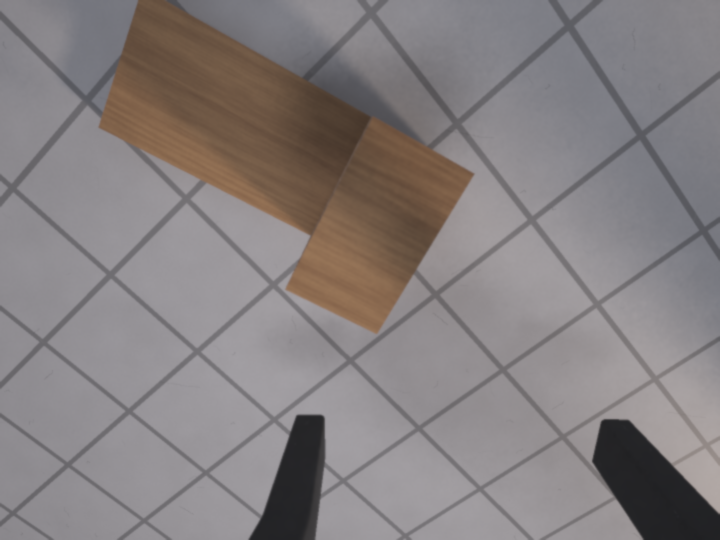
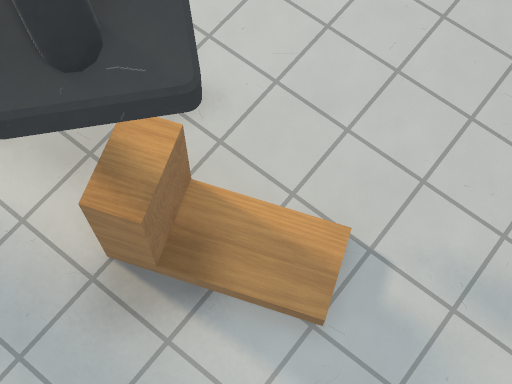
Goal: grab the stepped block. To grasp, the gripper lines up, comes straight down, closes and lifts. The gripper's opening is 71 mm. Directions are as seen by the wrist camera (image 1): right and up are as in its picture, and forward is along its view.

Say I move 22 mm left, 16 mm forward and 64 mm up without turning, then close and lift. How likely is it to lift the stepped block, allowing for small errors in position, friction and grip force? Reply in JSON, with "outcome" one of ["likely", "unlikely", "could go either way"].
{"outcome": "likely"}

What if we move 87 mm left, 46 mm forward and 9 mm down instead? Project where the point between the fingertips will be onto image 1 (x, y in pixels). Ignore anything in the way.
(195, 416)
